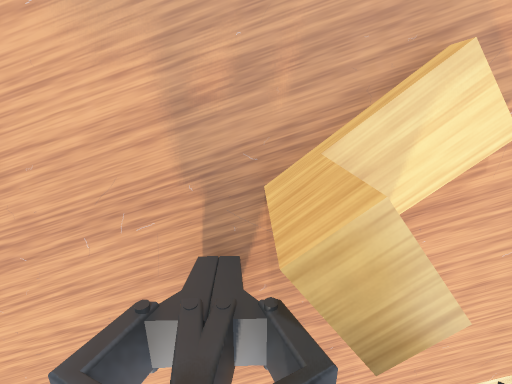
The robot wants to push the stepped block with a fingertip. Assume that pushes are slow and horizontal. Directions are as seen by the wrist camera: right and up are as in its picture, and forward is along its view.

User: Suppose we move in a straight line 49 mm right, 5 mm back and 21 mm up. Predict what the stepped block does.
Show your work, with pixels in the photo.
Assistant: The push goes from (219, 275) to (331, 231).
In the photo, it goes mostly right.
The center of mass is at (363, 202). Projected to the push's height, it's at (345, 187).
The push's line passes below the center of mass.
Pushing right, below the center of mass, turns it counterclockwise.
Answer: It slides, and turns counterclockwise by about 50° (seen from above).

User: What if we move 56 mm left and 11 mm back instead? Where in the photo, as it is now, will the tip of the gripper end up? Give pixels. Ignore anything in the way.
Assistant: (77, 283)

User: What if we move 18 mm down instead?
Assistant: (219, 314)
